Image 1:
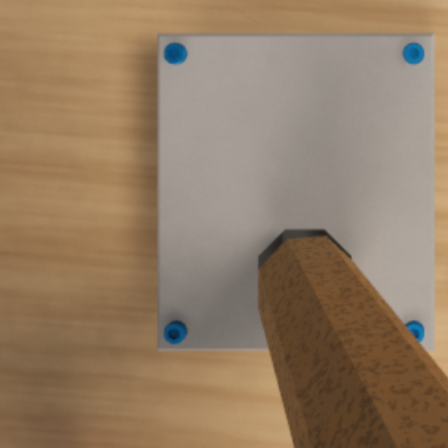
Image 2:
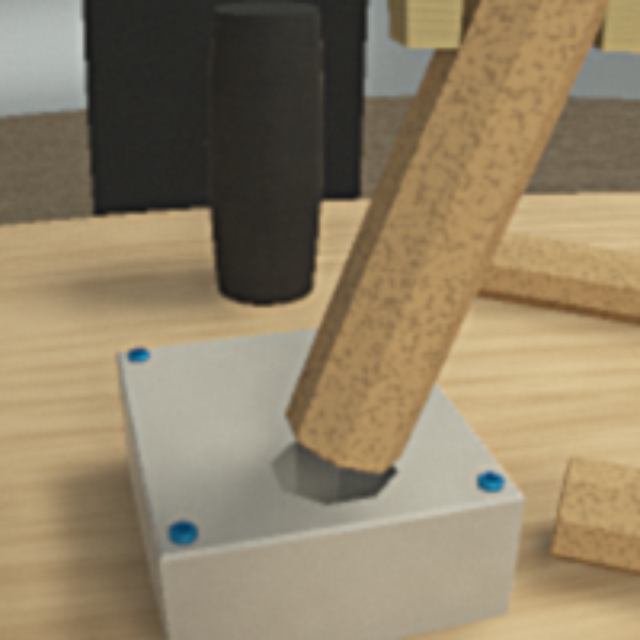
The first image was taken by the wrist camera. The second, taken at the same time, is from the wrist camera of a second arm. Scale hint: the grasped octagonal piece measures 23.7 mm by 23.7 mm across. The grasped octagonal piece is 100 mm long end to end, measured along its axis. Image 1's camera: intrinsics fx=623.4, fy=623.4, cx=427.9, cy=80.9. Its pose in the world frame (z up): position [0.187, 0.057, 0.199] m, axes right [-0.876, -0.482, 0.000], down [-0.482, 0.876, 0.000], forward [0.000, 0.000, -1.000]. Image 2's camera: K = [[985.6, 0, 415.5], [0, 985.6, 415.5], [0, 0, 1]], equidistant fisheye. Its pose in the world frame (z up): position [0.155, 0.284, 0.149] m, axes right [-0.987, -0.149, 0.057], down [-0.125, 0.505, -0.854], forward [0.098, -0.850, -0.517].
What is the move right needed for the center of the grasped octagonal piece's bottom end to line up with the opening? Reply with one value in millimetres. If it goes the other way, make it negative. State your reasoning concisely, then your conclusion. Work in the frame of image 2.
Leading end at [341, 439], opening at [334, 467]
Gap along the axis ≈ 6.5 mm
Pushed straight in, it lands at [340, 465]
Its miss has a component of 6.9 px right
Scale that way ≈ 4.8 px/mm
Offset = 6.9 / 4.8 = 1.4 mm
=> -1.4

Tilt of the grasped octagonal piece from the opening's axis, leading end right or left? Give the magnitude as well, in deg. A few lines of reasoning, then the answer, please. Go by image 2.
Leading end at [341, 439]
50 mm back along its center line: [437, 218]
If it were straight, that would be at [347, 207]
The difference has a component of 91.7 px right
At about 5.42 px/mm, that's 91.7 / 5.42 = 16.9 mm
Its rear end leans asin(16.9 / 50) = 20° that way, so its leading end points left
=> left, 20°

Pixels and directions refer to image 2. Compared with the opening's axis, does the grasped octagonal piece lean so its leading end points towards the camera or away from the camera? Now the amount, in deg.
towards, 5°

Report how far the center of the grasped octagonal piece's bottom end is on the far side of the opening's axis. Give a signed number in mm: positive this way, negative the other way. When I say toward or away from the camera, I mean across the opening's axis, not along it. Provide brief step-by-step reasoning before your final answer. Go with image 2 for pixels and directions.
Image 2: leading end at [341, 439], opening at [334, 467]
Image 1: leading end at [305, 282], opening at [304, 275]
Let g be the gap along the axis, d the offset away from image 2's camera, and s the offset to the right in image 2
s ≈ 1.4 mm
In image 2 it looks 5.7 mm out along the axis: 0.83 g + 0.56 d = 5.7
In image 1 it looks 1.3 mm out along the axis: 0.35 g - 0.9 d - 0.25 s = 1.3
Solving: g = 6.4 mm, d = 0.7 mm
=> +0.7

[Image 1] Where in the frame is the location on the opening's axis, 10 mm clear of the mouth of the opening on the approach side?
[296, 288]

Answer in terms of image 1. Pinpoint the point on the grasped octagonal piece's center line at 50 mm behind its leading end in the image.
[351, 371]

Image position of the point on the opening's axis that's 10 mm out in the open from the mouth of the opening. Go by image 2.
[334, 426]

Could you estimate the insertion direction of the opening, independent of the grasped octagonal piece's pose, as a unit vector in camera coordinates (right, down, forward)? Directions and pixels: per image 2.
[-0.06, 0.85, 0.52]

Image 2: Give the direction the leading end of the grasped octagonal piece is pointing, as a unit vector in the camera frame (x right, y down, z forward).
[-0.39, 0.84, 0.39]

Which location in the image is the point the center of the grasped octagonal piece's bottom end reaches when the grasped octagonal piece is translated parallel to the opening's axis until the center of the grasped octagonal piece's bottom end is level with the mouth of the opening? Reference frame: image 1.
[310, 275]
